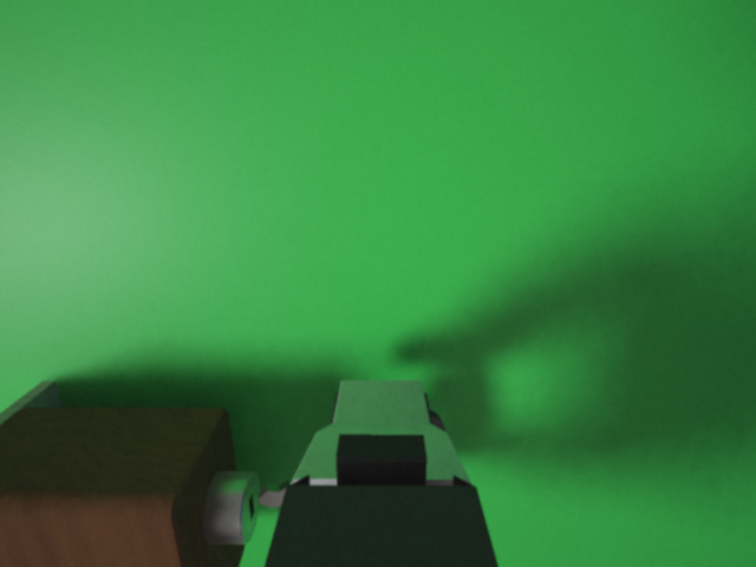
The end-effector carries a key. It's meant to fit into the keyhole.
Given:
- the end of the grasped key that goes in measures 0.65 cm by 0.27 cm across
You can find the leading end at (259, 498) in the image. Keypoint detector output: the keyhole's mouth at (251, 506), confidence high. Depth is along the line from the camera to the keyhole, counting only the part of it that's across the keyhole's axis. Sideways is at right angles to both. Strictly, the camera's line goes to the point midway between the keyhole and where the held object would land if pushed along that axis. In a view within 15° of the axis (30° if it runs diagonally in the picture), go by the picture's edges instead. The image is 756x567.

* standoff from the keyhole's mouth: 0.28 cm
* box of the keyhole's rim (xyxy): [248, 492, 254, 521]
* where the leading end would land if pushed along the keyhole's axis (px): (249, 498)

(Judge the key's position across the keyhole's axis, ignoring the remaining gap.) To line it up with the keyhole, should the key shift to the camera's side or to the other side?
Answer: the other side

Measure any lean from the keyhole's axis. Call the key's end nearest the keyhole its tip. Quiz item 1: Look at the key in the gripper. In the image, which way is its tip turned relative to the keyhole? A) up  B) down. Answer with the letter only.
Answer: B
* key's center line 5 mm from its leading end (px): (277, 493)
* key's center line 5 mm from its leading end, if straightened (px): (277, 498)
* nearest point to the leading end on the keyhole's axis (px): (261, 507)
